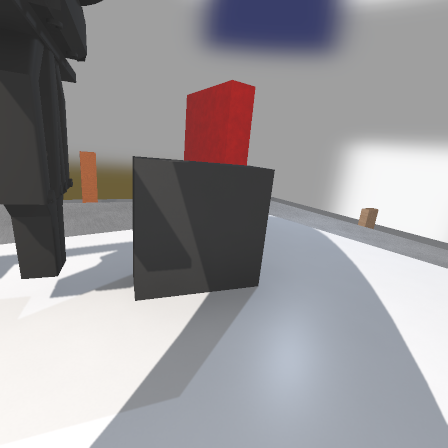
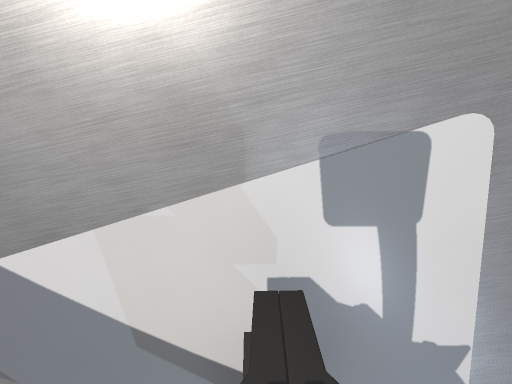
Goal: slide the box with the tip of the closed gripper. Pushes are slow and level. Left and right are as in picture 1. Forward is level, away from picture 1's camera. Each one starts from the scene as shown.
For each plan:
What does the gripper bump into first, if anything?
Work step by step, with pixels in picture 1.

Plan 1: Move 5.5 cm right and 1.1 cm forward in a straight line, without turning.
Path of the gripper's tip: (45, 268) to (158, 268)
Height above the table: 1.5 cm to 1.5 cm
After 3.2 cm, a finger hits the box at (134, 198).
Answer: The box

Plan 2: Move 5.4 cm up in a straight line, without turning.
Path of the gripper's tip: (45, 268) to (34, 159)
Height above the table: 1.5 cm to 6.9 cm
Nothing is in the way.
Answer: Nothing

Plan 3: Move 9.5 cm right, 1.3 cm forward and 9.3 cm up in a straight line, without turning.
Path of the gripper's tip: (45, 268) to (249, 93)
Height above the table: 1.5 cm to 10.8 cm
After 5.1 cm, a finger hits the box at (134, 205).
Answer: The box
